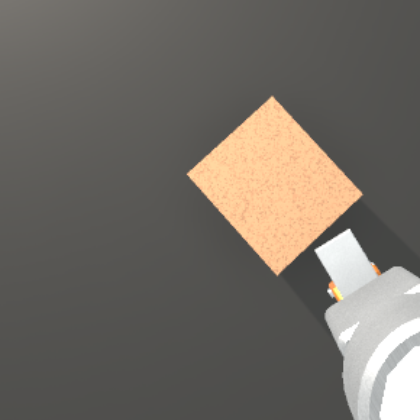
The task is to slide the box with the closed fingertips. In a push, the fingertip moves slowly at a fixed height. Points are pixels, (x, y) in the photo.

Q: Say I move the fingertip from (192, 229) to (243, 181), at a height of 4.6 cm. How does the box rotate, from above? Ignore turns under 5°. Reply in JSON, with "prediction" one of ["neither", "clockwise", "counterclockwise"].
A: {"prediction": "clockwise"}
